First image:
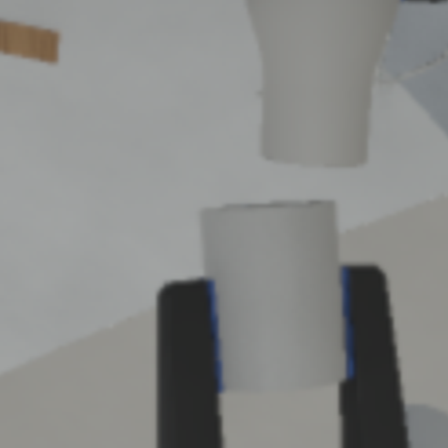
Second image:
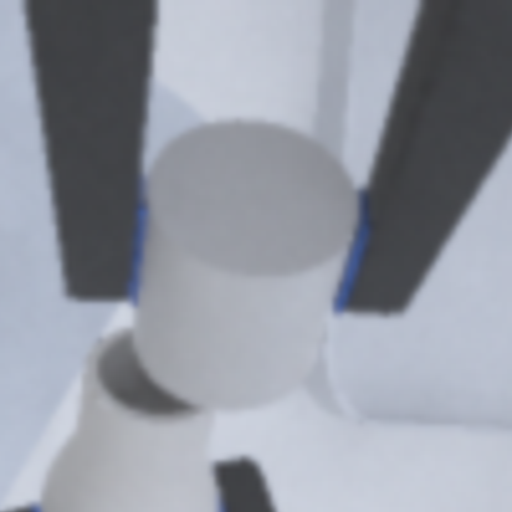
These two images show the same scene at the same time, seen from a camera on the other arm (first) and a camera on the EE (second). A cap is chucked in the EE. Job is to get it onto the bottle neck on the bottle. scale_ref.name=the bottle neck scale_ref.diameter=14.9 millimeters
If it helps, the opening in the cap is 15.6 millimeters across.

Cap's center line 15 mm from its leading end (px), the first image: x=274, y=309
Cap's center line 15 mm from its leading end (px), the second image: x=240, y=256
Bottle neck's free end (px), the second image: x=154, y=372
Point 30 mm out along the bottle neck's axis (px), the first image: x=300, y=360
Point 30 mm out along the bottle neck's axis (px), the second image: x=192, y=171
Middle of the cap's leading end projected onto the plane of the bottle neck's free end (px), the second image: x=215, y=375
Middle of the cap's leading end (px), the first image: x=266, y=204
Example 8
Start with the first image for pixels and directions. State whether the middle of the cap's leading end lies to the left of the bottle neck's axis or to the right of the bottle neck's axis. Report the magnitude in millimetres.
6 mm left
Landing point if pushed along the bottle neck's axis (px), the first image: x=269, y=159
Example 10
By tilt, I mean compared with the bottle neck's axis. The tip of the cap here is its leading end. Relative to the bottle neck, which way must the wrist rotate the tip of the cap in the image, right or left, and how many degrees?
Right, 7 degrees
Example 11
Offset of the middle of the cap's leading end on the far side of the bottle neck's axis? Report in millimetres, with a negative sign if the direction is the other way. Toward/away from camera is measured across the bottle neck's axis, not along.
-2
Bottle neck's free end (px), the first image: x=313, y=160
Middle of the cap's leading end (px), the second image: x=224, y=336
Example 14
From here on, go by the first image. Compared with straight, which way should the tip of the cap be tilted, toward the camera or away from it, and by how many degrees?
Toward the camera, 8°
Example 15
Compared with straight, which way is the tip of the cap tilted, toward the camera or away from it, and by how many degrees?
Away from the camera, 8°
